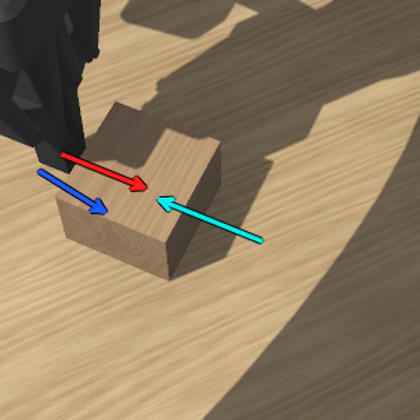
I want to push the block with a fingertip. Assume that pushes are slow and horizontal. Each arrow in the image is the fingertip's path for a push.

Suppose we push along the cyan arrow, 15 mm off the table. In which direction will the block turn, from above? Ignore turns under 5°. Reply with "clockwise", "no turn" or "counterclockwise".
no turn
